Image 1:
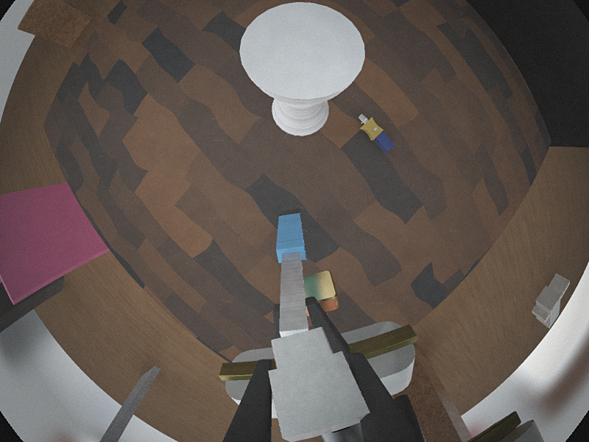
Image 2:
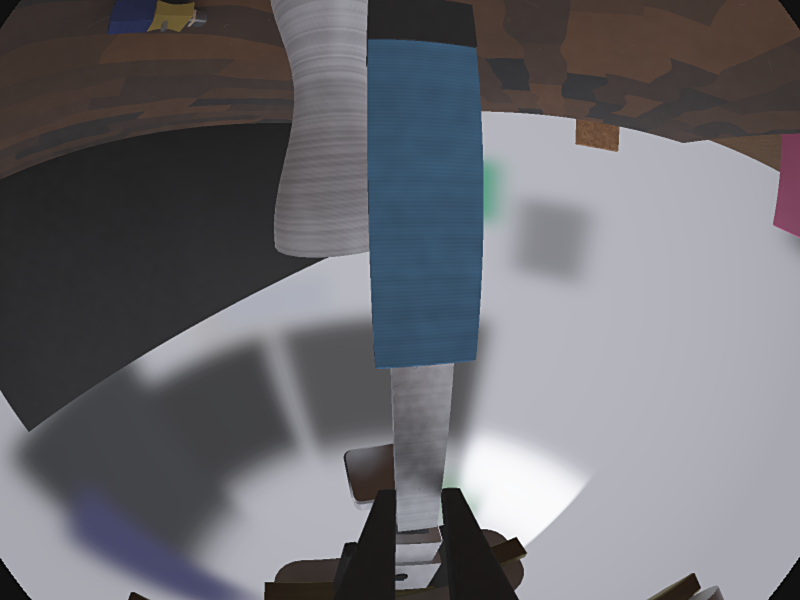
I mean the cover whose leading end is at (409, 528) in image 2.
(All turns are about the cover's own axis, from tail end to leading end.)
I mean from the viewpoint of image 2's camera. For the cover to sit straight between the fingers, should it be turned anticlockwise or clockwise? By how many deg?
7° anticlockwise
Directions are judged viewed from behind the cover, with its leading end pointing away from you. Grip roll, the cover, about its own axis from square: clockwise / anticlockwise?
anticlockwise
